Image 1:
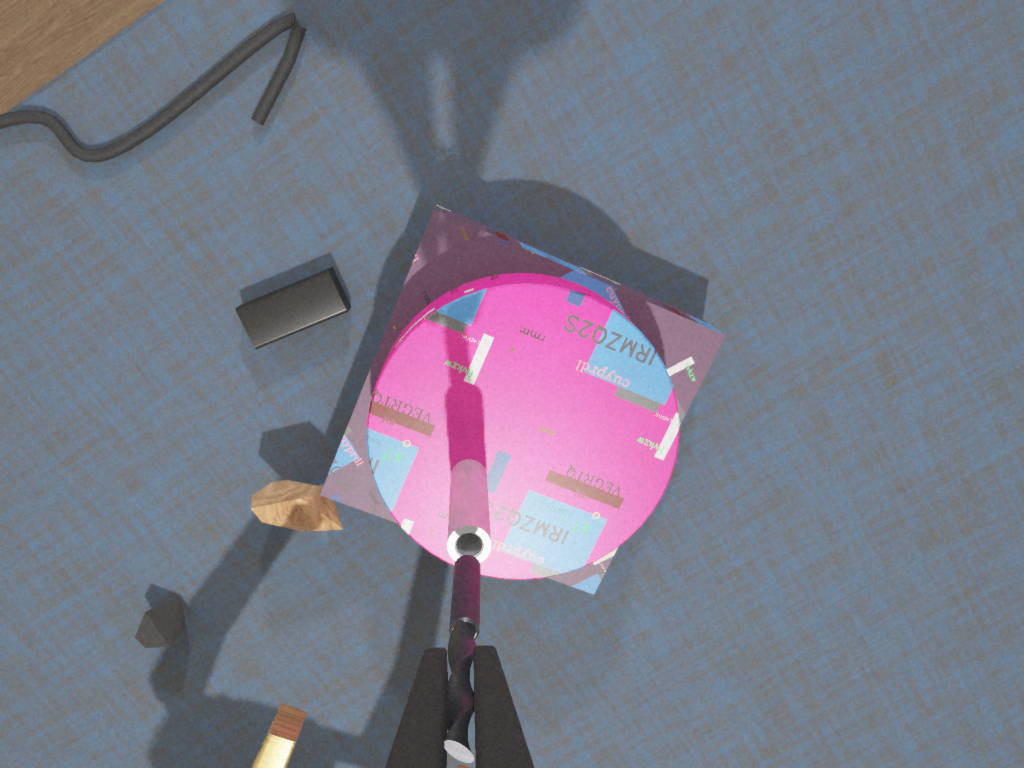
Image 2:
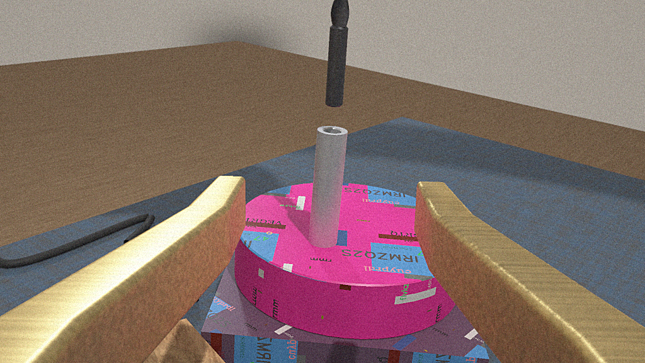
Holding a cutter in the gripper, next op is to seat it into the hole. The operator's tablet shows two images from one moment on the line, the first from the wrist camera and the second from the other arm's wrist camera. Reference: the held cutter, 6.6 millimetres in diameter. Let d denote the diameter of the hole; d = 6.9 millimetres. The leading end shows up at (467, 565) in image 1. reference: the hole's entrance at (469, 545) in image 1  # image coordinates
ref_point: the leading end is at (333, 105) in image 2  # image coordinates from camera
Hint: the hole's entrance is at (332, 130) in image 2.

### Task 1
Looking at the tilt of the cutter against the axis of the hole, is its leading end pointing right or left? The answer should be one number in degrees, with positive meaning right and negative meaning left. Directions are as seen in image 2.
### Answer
1
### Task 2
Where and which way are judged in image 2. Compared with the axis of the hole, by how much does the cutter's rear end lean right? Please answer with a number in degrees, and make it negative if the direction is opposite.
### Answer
-1
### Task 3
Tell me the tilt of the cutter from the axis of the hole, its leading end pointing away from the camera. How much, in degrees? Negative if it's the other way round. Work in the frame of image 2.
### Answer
1
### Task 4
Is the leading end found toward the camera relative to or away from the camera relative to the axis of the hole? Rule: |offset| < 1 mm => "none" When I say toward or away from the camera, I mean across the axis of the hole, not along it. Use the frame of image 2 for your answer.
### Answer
none
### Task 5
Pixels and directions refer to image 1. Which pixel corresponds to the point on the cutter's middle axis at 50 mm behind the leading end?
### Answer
(461, 694)
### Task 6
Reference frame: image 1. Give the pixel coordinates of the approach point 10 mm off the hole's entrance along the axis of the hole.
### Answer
(469, 564)
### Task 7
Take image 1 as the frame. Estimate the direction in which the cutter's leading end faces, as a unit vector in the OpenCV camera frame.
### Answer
[-0.03, -0.28, 0.96]
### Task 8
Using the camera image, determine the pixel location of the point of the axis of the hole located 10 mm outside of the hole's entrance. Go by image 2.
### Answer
(334, 104)
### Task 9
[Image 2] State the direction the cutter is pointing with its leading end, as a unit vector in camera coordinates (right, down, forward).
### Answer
[-0.06, 0.92, 0.38]
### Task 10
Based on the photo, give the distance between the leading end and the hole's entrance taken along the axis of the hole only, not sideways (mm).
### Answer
9.9 mm
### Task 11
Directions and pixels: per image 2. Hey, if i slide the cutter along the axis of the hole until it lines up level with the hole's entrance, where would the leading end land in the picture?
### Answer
(331, 130)
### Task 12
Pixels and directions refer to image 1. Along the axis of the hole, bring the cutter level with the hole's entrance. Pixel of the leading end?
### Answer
(467, 546)
